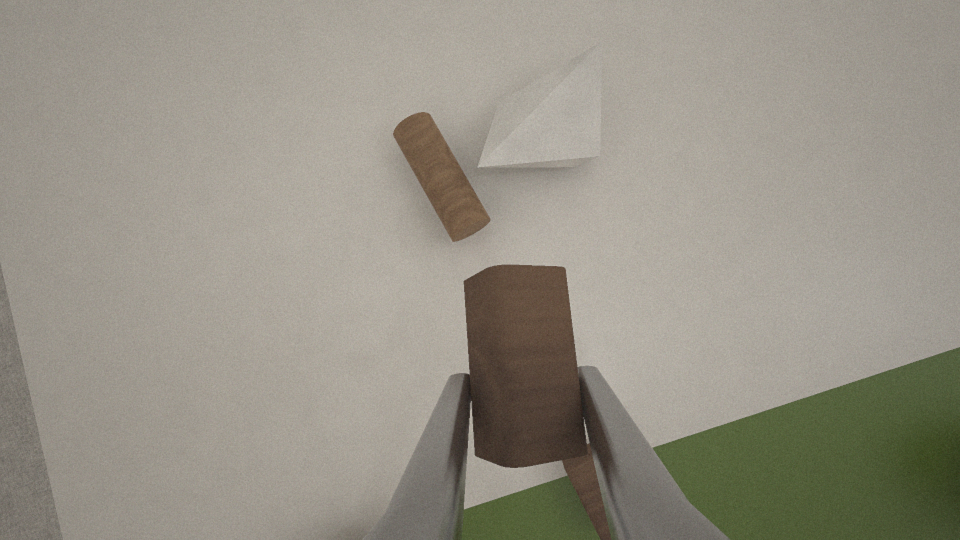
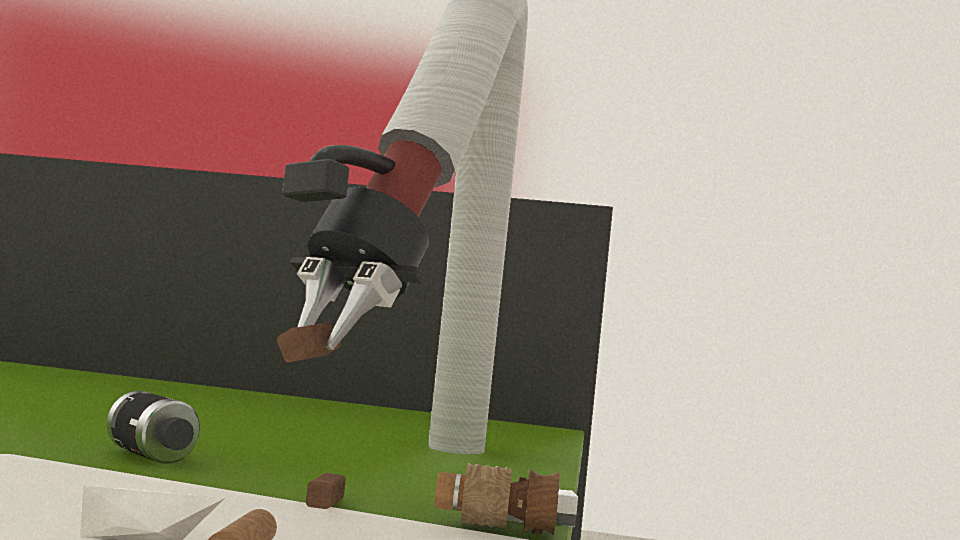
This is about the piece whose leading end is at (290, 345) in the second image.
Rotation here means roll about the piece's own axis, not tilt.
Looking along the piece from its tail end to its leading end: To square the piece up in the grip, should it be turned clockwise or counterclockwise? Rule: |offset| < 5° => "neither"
Counterclockwise
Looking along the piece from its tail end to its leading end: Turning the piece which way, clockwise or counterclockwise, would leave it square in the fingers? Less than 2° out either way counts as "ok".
Counterclockwise
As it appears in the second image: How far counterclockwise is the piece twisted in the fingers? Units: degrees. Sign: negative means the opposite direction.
+30
